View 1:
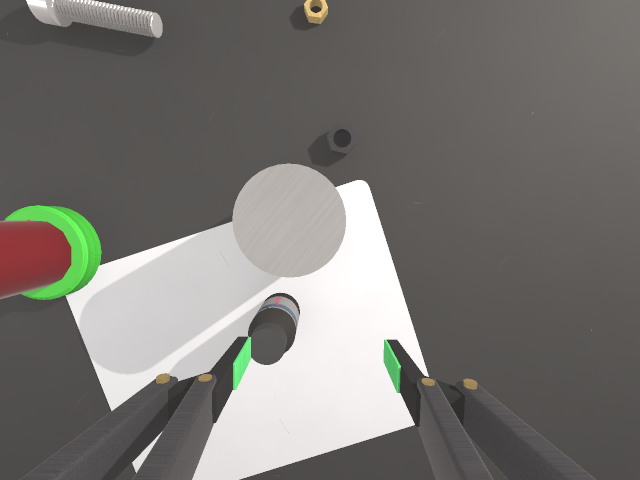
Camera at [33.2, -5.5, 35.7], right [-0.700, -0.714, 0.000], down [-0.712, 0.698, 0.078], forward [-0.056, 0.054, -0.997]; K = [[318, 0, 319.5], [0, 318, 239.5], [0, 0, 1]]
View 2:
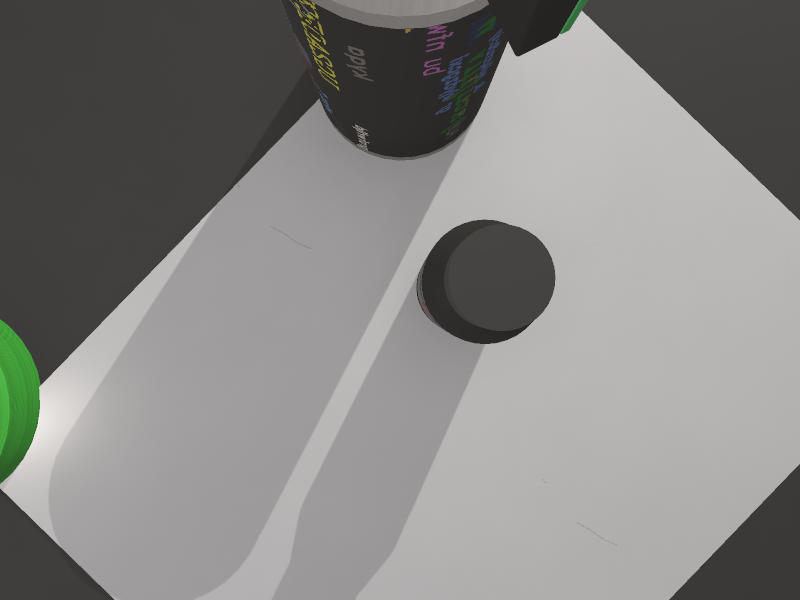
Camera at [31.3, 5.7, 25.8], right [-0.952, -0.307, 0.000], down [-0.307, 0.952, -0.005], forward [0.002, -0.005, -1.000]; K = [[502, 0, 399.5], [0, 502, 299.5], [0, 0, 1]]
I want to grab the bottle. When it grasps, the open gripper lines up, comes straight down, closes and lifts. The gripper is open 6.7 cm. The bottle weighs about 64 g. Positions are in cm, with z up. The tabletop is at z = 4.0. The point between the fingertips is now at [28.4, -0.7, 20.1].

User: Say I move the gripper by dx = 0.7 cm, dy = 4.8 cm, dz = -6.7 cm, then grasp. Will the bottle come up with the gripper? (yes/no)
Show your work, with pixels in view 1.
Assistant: Open fingertips: [217, 347] and [309, 349]
Their height above the table: 9.4 cm
Way in: clear.
Between the pads: nothing. They close 0.7 cm short of it.
Answer: no

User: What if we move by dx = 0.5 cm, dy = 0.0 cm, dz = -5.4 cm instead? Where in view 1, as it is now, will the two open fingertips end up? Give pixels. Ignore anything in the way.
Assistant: [262, 309] and [362, 311]

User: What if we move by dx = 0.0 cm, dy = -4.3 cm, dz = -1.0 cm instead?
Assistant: [311, 285] and [437, 287]

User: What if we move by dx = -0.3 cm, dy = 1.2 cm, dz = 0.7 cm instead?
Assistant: [235, 374] and [373, 376]

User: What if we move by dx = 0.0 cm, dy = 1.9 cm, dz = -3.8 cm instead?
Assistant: [243, 343] and [349, 344]

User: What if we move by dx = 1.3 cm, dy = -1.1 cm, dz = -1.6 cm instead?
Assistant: [254, 306] and [375, 308]

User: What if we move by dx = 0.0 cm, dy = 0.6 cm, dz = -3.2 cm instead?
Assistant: [255, 333] and [365, 335]

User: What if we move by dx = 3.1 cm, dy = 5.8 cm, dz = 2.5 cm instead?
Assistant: [94, 413] and [249, 416]

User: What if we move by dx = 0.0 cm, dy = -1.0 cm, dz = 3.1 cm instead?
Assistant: [251, 363] and [416, 366]
